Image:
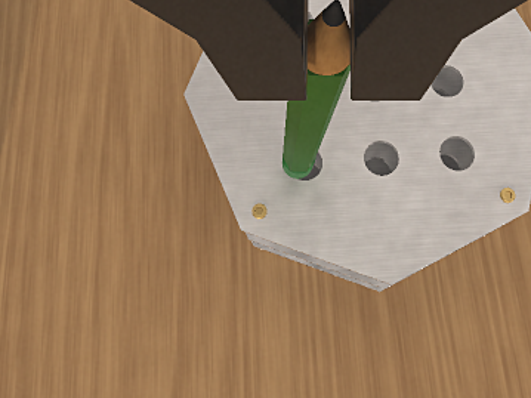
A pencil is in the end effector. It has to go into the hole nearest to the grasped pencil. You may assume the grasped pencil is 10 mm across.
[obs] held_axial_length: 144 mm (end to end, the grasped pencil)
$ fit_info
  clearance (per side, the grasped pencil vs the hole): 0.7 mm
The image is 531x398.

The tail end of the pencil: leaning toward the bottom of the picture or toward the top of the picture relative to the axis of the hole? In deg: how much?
Down, 4.6 deg
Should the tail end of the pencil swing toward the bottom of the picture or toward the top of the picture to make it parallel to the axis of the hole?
Up
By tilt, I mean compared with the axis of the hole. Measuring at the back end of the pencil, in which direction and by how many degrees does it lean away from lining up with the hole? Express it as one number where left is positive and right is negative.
-3.6°
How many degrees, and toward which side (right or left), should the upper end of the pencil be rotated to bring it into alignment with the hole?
3.6° to the left
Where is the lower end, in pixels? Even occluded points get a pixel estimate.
[297, 163]
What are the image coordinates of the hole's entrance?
[305, 162]
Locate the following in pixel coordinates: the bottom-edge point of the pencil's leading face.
[297, 175]
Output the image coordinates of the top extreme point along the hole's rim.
[305, 145]
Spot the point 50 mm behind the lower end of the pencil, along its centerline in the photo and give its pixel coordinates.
[304, 136]
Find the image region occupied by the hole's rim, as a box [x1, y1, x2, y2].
[287, 145, 322, 180]
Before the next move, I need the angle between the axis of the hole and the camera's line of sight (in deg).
12.4 deg
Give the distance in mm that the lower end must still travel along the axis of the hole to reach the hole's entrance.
Unclear when looking along the axis: roughly 0 to 4 mm. A side view would settle it.
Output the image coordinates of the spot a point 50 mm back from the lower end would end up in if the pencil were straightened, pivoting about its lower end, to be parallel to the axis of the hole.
[292, 120]
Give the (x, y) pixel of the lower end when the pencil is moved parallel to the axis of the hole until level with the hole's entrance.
[297, 163]
